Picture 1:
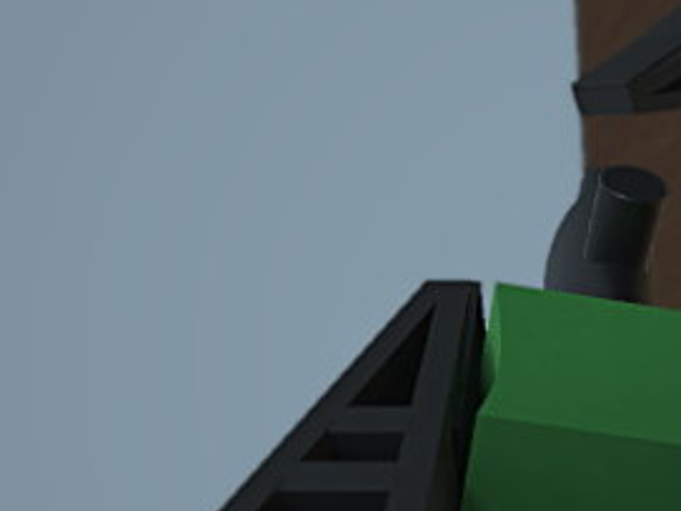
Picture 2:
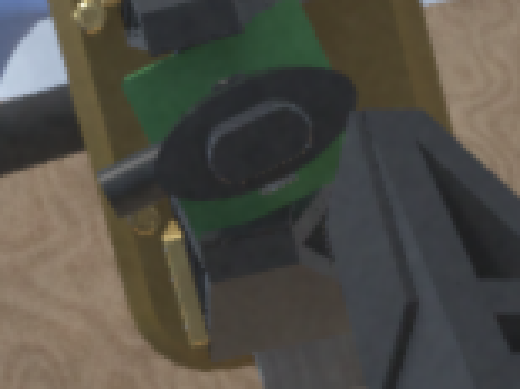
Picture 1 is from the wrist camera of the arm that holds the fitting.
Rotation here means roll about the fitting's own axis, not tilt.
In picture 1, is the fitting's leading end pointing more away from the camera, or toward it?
away

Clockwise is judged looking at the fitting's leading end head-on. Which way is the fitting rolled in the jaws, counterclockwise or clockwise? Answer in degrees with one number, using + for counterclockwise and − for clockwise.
+12

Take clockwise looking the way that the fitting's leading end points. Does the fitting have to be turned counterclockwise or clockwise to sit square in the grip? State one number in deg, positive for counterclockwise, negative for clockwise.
+12

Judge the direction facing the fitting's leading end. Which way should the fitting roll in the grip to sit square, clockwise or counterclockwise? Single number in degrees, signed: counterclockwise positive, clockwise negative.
-12
